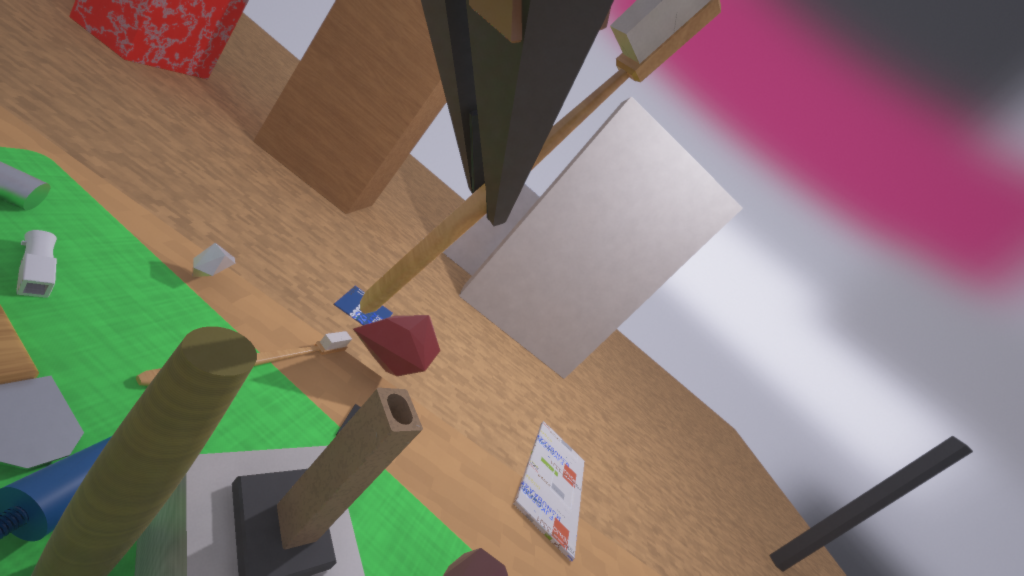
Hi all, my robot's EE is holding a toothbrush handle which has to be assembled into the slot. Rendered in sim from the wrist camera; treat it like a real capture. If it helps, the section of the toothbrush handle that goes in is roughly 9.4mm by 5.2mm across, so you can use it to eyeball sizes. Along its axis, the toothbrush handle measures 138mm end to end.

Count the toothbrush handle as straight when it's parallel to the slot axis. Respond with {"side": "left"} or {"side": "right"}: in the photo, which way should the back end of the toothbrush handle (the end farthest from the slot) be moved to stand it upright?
{"side": "left"}
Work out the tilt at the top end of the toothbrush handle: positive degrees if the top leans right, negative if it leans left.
+9°
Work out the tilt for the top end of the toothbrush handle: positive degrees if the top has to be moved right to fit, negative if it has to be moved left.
-9°
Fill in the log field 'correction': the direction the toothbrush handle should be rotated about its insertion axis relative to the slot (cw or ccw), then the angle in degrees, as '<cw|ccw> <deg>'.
ccw 10
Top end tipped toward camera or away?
toward
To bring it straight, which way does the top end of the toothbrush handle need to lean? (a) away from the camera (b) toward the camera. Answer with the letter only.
a
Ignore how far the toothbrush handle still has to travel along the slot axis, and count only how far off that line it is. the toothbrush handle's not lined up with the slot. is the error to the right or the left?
to the left
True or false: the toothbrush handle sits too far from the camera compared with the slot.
True
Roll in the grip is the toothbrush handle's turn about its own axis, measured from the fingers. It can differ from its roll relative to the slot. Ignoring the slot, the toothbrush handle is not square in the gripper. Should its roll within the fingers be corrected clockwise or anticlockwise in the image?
Anticlockwise
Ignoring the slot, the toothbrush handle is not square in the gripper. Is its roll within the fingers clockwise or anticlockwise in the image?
Clockwise
